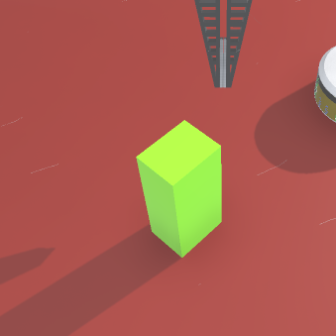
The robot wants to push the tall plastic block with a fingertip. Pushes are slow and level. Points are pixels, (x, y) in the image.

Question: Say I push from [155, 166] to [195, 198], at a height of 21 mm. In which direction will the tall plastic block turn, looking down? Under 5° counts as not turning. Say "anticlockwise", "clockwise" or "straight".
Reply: clockwise
